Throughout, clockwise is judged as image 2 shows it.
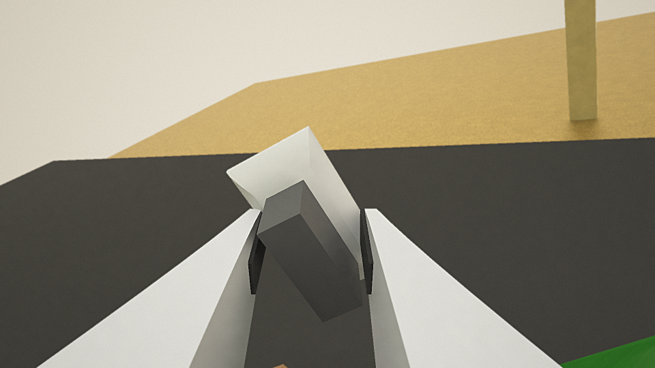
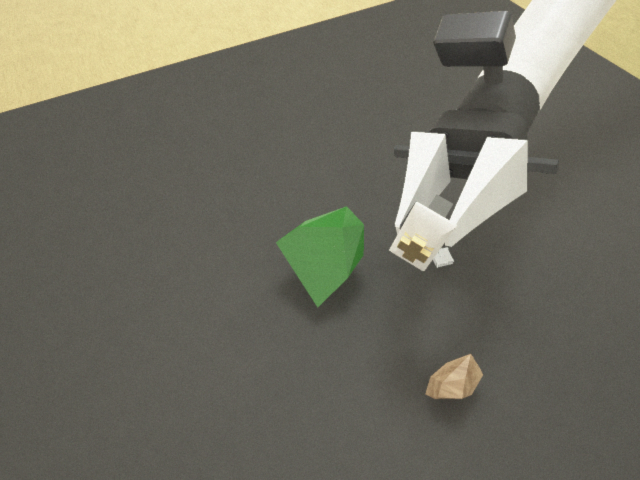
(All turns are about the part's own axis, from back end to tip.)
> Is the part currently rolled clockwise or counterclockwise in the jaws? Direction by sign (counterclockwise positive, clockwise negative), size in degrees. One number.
-29
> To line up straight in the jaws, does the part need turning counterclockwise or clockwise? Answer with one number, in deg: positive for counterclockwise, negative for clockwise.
29
